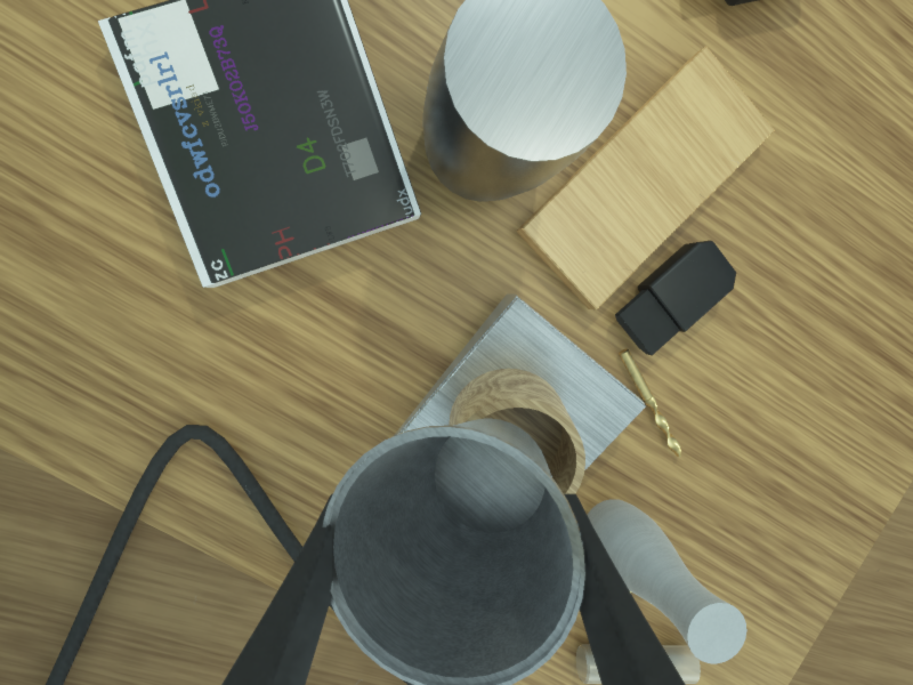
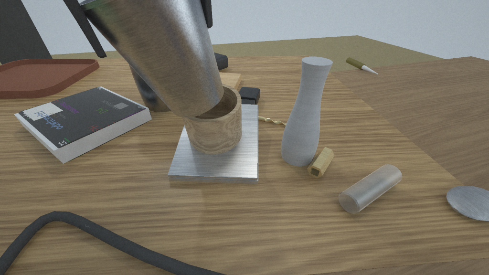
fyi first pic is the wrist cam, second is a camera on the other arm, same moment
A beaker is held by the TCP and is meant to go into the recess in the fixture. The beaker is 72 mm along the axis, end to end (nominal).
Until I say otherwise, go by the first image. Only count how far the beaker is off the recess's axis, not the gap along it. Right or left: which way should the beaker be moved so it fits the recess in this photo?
right

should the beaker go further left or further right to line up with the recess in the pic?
further right

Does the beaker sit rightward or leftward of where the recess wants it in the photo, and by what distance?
Leftward, 10 mm

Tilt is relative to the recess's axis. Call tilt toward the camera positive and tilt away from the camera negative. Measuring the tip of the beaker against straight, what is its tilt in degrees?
-13°

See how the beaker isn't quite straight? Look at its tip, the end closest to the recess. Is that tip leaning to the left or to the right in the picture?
Right

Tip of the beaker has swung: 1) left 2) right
2
